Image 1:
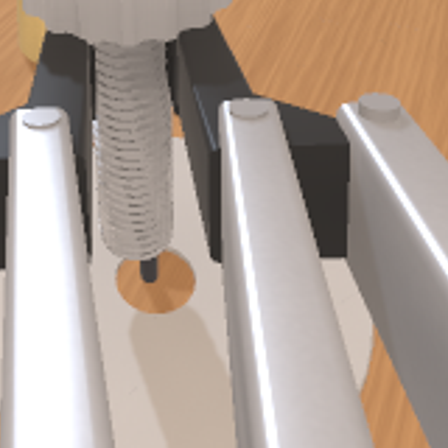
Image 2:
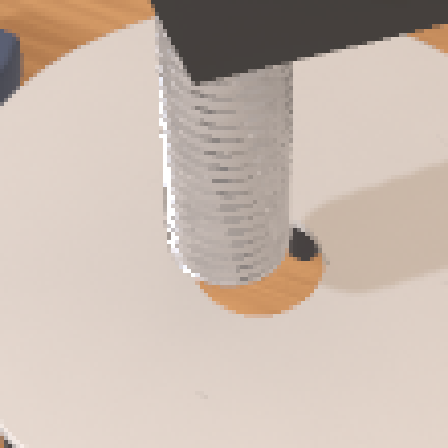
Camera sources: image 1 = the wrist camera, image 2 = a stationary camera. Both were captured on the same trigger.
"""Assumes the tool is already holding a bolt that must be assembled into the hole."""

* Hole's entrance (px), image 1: (155, 277)
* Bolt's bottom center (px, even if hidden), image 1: (136, 231)
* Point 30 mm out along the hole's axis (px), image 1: (153, 183)
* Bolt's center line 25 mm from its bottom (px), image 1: (133, 150)
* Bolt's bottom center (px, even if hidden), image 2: (228, 239)
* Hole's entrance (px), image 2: (258, 261)
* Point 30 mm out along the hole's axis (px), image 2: (258, 116)
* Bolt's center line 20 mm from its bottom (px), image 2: (227, 141)
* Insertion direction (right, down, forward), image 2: [-0.09, 0.50, 0.86]
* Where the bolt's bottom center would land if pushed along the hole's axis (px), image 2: (229, 286)
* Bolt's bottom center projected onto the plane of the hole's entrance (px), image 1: (137, 262)
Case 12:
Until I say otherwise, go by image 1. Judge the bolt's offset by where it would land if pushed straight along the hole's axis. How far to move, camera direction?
4.0 mm toward the camera.
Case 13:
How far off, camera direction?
4.0 mm too far from the camera.
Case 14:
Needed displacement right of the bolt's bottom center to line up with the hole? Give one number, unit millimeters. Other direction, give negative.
+3.8
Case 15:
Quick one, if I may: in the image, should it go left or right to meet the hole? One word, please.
right
